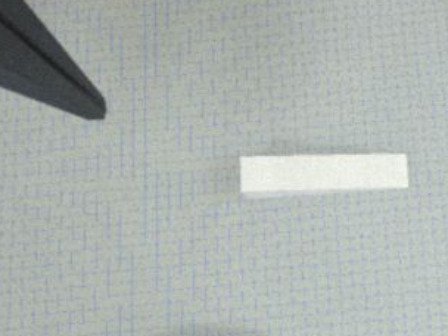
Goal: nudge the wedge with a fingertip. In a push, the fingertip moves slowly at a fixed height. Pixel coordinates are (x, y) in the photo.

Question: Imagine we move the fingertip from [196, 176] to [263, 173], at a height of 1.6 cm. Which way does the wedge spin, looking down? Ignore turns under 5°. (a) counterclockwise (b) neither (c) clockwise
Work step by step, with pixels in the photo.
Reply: In the photo, it goes mostly right.
The center of mass is at [307, 175]. Projected to the push's height, it's at [304, 171].
The push's line passes through the center of mass.
Pushing right, through the center of mass, slides it with almost no turn.
Answer: b
